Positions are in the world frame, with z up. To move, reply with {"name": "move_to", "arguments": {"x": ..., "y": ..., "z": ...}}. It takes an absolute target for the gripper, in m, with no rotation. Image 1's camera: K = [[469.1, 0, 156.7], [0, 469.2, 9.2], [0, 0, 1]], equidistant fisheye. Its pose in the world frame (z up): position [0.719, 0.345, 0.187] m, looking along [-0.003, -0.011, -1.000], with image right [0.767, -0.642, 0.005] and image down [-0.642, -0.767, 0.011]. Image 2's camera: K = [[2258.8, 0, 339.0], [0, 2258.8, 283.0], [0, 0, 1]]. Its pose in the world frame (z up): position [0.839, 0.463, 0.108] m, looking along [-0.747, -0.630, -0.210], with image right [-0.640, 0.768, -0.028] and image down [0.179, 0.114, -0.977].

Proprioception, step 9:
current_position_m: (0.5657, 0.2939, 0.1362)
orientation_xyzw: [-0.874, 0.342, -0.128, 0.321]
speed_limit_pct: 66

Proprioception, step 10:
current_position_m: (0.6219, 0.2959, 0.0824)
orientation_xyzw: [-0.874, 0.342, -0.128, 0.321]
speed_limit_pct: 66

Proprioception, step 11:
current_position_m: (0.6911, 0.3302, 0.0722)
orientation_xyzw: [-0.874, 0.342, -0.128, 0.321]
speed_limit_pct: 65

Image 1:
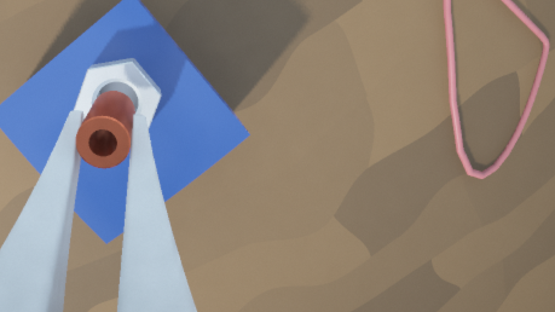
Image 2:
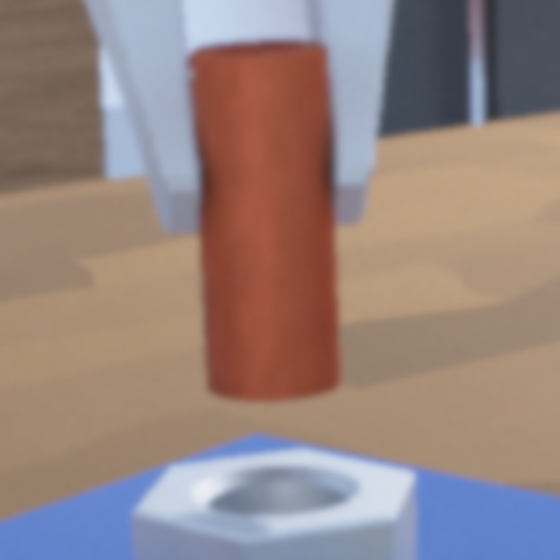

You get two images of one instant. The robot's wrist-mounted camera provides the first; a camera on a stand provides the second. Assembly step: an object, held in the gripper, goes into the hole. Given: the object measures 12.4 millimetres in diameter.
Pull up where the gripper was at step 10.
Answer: (0.6219, 0.2959, 0.0824)
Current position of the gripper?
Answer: (0.6911, 0.3302, 0.0722)
